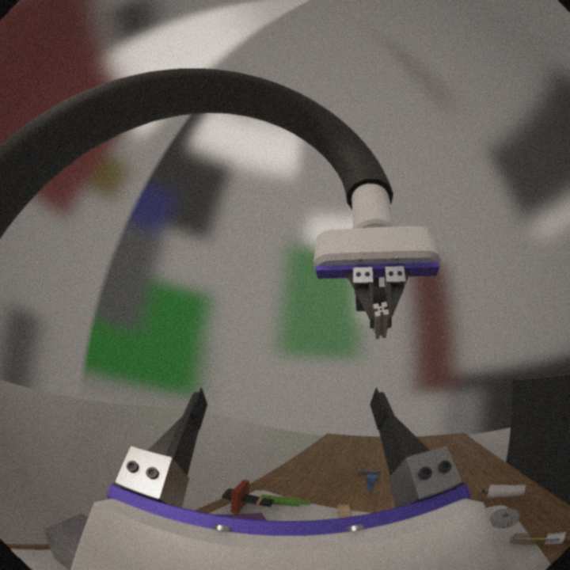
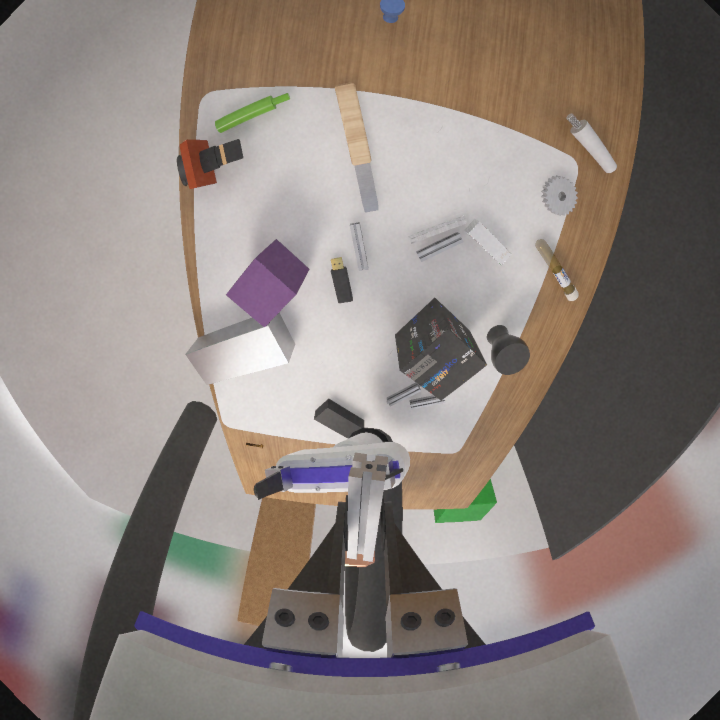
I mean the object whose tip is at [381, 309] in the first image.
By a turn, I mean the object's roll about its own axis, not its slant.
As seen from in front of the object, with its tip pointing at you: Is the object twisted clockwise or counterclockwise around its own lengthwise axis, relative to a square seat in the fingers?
Counterclockwise
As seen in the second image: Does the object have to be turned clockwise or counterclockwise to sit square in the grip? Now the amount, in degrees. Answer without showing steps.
Counterclockwise, 8.8°
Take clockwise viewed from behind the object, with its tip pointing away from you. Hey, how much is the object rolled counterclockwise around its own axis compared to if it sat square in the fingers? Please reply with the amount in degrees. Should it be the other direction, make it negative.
-8.8
